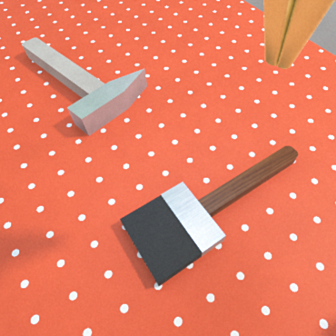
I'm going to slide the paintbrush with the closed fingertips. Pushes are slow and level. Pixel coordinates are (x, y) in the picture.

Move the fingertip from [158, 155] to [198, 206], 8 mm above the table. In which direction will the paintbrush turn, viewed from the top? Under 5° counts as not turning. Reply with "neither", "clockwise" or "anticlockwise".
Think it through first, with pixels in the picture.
In the picture, it goes mostly down.
The center of mass is at [201, 210].
The push's line passes through the center of mass.
Pushing down, through the center of mass, slides it with almost no turn.
Answer: neither
